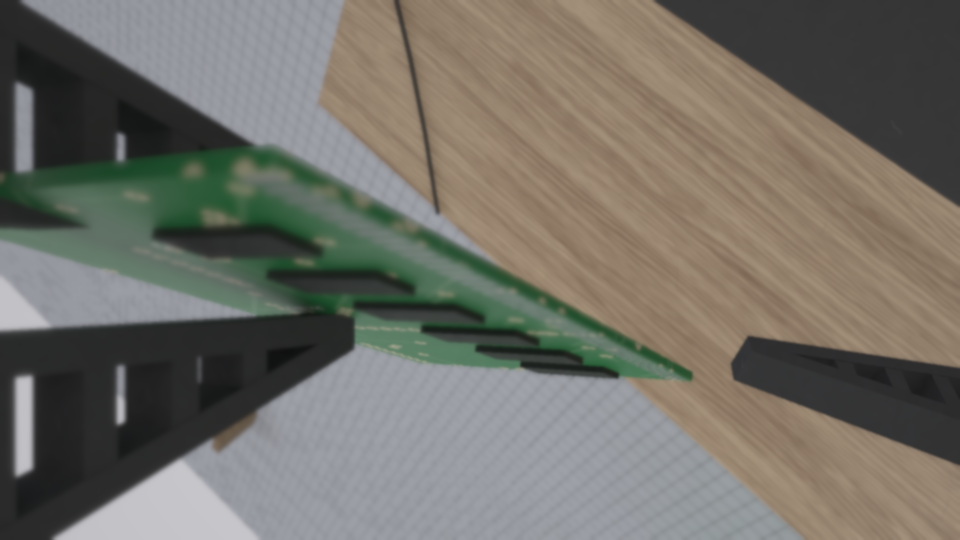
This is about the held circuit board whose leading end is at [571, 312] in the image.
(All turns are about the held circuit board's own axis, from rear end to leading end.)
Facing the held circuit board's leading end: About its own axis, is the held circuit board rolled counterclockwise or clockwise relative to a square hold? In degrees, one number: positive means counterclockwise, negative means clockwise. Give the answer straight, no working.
-15
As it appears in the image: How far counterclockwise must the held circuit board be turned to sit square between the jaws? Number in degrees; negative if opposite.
15
